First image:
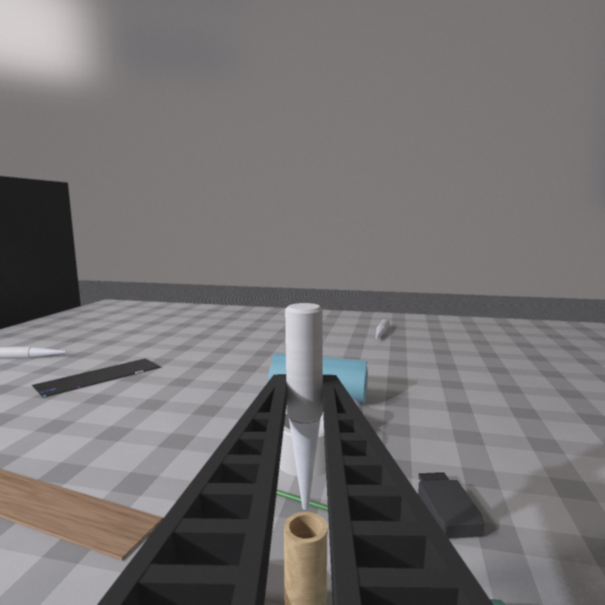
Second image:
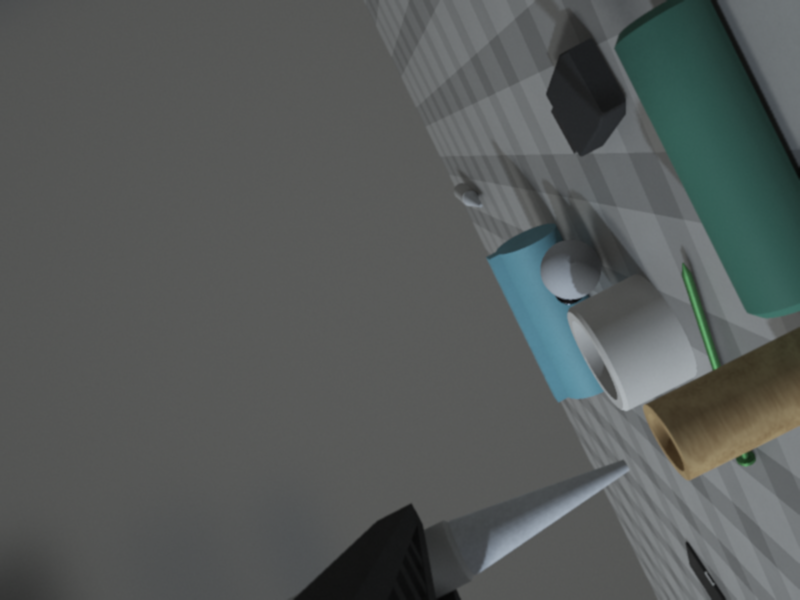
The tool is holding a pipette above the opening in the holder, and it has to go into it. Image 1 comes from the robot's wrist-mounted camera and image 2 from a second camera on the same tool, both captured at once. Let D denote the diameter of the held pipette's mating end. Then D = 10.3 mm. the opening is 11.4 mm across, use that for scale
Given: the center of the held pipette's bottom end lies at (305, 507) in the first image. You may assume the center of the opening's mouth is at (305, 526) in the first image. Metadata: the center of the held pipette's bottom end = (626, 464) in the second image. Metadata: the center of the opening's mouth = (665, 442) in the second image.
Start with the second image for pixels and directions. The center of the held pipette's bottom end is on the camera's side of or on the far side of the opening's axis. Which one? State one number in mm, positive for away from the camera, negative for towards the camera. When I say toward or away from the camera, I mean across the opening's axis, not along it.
-1.2
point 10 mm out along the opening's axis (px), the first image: (305, 500)
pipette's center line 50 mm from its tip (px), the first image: (304, 364)
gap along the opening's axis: 8.2 mm
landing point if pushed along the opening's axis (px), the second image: (668, 443)
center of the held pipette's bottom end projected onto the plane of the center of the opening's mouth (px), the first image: (305, 529)
